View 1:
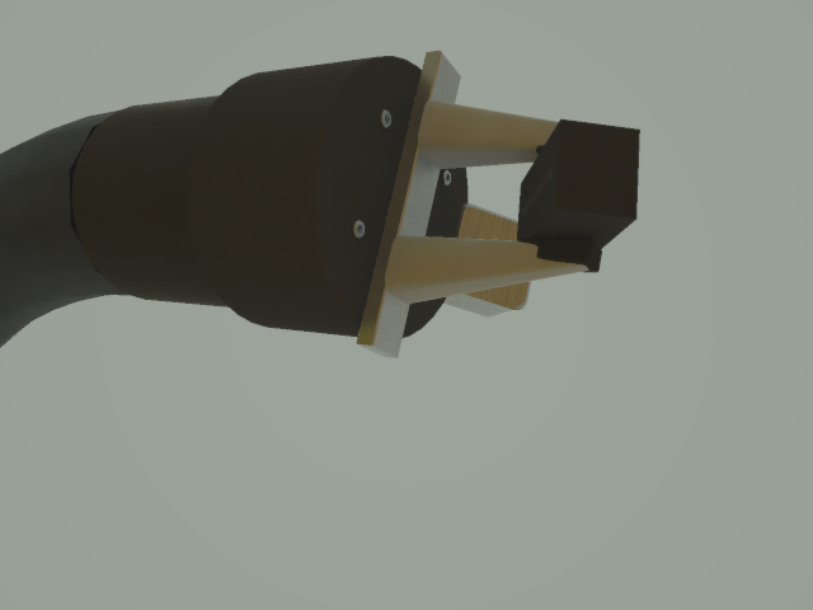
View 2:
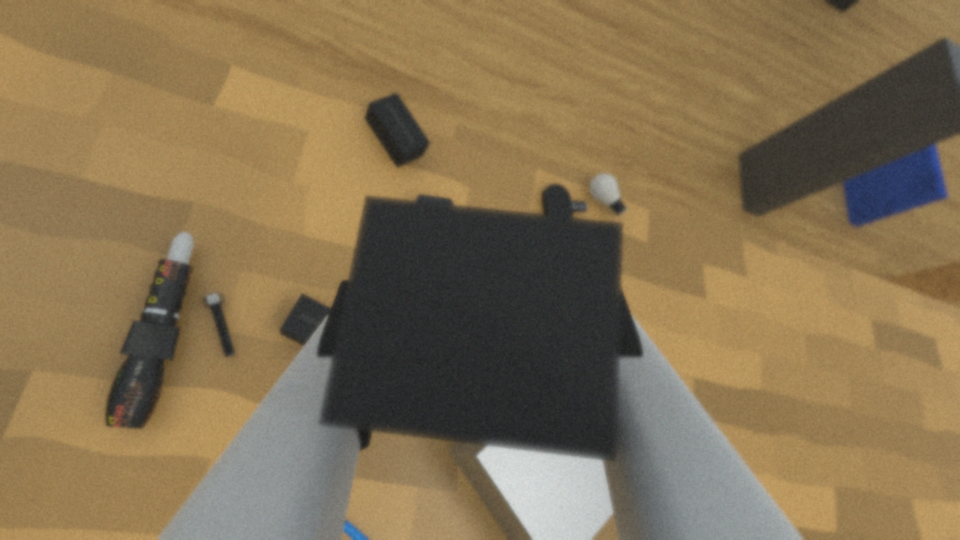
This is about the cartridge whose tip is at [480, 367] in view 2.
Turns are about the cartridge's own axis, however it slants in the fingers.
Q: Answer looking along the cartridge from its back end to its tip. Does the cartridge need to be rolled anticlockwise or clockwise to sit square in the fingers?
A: Anticlockwise
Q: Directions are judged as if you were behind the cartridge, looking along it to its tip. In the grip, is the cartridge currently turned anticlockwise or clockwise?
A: Clockwise
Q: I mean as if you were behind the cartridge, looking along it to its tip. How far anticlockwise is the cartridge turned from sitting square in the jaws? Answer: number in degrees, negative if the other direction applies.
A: -6.6
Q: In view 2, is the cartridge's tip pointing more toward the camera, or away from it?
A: Away
